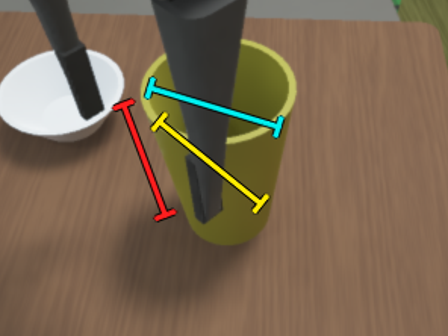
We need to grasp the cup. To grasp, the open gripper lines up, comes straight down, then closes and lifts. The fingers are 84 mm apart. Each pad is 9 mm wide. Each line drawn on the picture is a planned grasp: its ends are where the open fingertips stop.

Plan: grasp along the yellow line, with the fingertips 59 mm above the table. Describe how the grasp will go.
It's held firmly, and lifts cleanly.
